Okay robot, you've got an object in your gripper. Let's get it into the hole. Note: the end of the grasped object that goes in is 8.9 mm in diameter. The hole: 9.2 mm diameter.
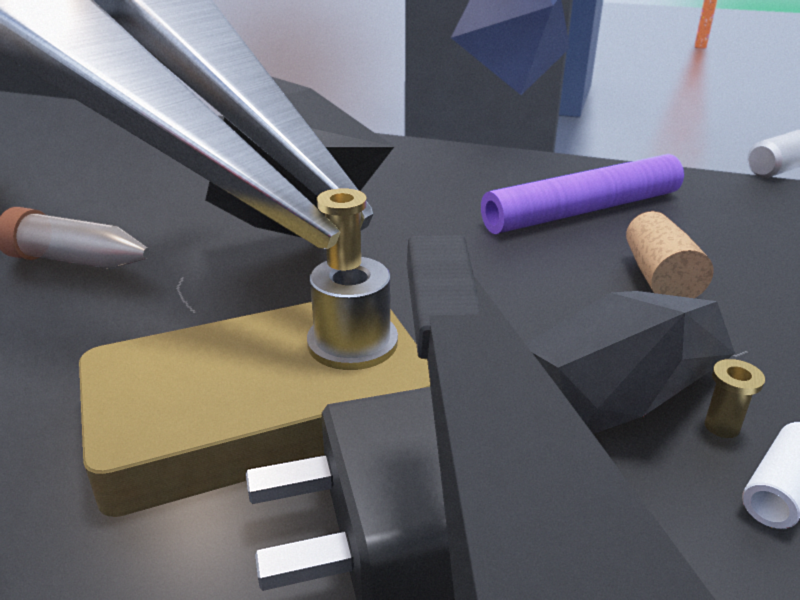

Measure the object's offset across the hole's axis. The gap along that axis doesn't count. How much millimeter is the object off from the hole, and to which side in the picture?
1.3 mm to the left
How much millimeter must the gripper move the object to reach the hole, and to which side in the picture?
1.3 mm to the right
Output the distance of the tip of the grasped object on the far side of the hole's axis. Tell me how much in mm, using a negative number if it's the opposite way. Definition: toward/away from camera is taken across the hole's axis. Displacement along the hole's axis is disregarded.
1.1
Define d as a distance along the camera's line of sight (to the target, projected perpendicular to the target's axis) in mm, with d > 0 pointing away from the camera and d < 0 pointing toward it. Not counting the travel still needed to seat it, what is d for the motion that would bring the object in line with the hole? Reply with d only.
-1.1
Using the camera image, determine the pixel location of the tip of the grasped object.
(344, 261)
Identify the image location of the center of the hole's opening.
(349, 274)
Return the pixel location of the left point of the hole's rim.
(332, 275)
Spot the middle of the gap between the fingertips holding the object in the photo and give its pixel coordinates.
(350, 231)
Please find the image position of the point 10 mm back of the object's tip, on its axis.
(342, 226)
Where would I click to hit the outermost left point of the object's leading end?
(327, 262)
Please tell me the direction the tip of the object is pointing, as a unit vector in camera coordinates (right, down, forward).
[-0.01, 0.85, 0.52]
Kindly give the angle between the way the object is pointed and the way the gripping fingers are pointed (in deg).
66
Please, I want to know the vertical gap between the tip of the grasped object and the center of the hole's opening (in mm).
3.3
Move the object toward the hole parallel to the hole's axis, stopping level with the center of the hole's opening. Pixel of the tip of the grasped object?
(344, 272)
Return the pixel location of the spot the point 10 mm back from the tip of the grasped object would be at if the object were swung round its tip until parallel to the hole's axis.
(342, 227)
